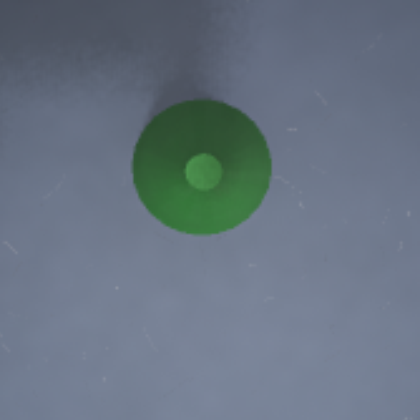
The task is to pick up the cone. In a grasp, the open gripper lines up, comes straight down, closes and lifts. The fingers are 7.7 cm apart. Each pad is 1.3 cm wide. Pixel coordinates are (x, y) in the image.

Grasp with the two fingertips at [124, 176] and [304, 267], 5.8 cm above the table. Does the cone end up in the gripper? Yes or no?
No
